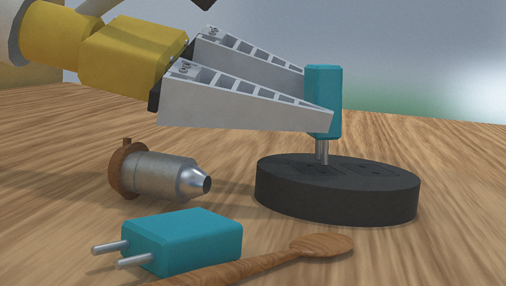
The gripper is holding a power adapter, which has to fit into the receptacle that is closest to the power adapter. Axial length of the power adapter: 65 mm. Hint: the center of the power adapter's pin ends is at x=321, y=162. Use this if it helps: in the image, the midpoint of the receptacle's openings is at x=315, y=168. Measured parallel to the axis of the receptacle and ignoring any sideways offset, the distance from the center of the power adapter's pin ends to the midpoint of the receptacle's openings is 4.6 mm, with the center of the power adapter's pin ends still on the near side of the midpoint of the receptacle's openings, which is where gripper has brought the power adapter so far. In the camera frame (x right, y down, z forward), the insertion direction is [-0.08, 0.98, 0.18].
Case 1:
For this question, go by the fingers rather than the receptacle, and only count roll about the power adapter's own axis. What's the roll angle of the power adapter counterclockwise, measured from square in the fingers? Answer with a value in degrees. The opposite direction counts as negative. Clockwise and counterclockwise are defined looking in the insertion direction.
18

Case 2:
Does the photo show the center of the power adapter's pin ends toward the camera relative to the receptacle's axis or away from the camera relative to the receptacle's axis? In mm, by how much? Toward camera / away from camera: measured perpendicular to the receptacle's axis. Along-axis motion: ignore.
Unclear from this view: somewhere between 8.0 mm toward and 6.0 mm away. I'd look again from closer, or from another side.

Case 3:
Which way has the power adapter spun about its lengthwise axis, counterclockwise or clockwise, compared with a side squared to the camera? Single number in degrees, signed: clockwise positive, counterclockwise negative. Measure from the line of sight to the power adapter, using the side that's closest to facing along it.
-14

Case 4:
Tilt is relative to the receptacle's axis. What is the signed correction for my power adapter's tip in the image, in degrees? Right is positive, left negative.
-5°

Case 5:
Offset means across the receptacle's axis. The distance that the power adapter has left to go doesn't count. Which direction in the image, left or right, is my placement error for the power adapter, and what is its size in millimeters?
Right, 3.3 mm

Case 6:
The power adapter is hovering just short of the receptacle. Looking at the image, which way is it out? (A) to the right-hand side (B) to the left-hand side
A

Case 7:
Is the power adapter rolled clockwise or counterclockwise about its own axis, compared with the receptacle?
Clockwise

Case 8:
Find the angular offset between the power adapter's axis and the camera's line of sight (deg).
79°

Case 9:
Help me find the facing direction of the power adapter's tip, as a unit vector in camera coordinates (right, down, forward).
[0.00, 0.98, 0.17]

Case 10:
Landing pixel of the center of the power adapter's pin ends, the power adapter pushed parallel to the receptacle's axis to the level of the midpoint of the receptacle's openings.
x=320, y=169
